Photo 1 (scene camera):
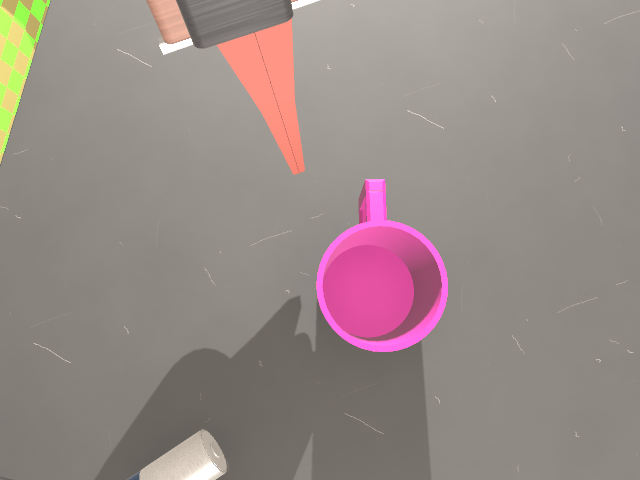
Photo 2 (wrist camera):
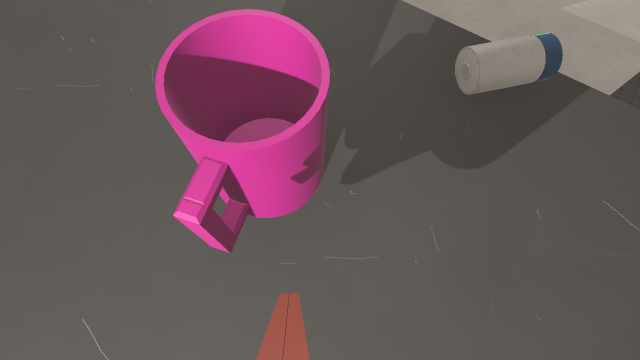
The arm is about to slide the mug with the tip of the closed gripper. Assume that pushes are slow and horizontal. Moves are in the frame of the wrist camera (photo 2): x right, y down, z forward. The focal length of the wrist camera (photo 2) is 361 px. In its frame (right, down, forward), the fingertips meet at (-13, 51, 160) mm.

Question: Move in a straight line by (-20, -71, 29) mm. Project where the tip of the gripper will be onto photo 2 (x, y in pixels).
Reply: (256, 142)

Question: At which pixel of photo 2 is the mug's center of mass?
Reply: (255, 143)

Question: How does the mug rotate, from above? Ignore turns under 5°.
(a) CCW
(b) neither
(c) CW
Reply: b
